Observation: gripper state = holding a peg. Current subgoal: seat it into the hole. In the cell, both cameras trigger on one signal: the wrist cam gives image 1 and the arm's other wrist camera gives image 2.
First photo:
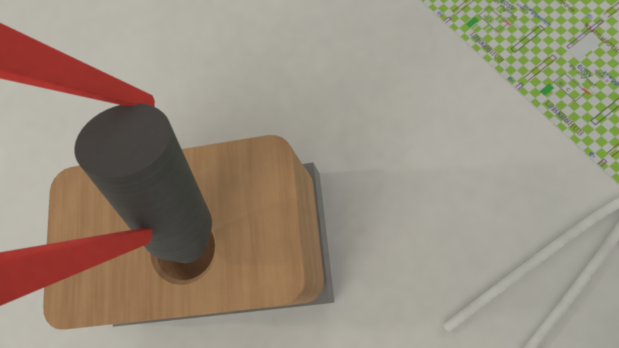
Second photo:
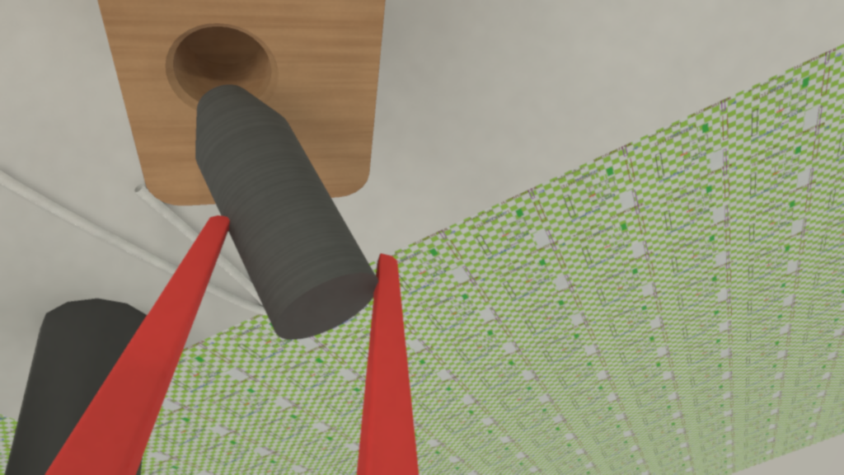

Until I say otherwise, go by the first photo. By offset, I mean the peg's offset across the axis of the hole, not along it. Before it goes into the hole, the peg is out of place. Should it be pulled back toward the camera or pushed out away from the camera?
Pushed out
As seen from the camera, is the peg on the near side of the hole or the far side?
near
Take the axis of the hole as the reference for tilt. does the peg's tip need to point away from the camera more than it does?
no
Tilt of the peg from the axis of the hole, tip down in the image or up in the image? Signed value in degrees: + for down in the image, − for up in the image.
20
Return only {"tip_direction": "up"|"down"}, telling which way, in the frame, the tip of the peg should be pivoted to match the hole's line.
{"tip_direction": "up"}
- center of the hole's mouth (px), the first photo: (183, 247)
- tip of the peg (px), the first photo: (188, 245)
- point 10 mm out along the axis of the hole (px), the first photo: (173, 245)
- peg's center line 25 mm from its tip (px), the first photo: (171, 217)
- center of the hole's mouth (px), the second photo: (223, 73)
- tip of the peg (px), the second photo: (224, 105)
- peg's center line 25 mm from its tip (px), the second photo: (254, 165)
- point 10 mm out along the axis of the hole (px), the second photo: (223, 92)
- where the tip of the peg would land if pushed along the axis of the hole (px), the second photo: (223, 90)
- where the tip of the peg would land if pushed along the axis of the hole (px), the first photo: (195, 247)
